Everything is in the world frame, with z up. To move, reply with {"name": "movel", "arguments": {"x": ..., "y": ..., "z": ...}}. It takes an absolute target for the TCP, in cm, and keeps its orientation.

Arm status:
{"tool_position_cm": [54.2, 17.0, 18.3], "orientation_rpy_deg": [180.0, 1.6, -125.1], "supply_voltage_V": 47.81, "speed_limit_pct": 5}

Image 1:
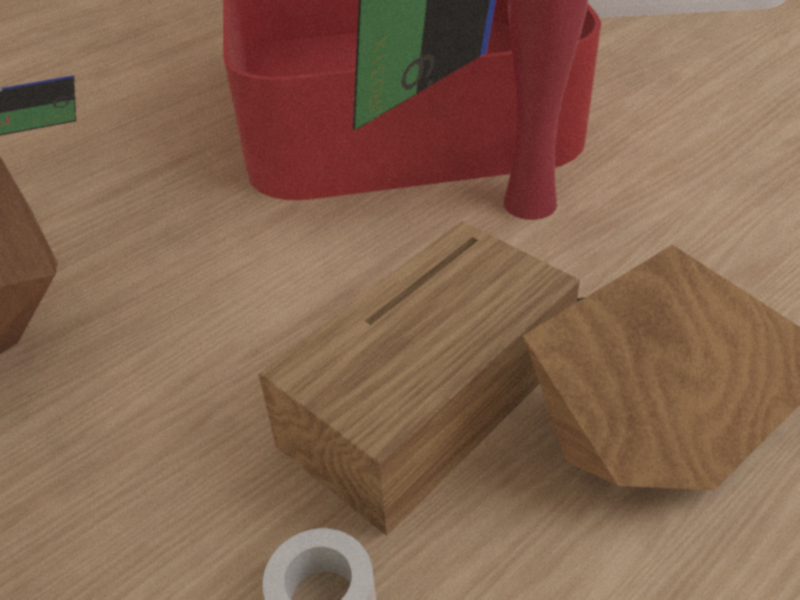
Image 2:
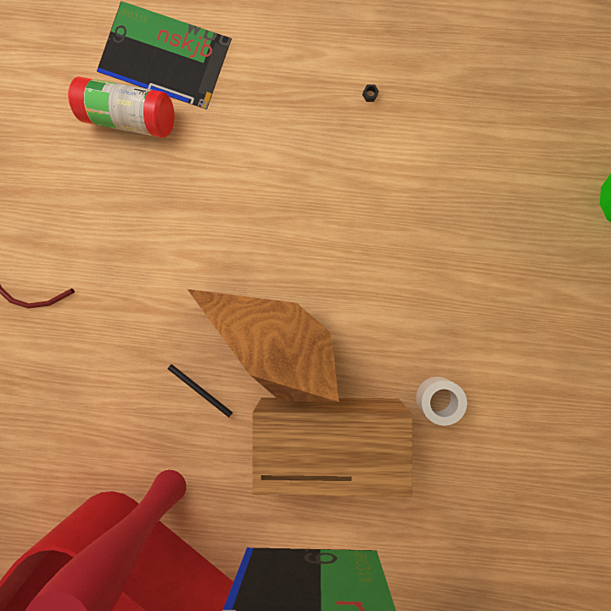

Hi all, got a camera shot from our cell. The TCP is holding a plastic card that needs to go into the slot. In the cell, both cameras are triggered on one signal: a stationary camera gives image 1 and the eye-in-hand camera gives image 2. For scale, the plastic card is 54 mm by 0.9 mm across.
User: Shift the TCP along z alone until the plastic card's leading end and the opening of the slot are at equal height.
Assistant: {"name": "movel", "arguments": {"x": 54.2, "y": 17.0, "z": 10.8}}
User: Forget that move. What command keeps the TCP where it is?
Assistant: {"name": "movel", "arguments": {"x": 54.2, "y": 17.0, "z": 18.3}}
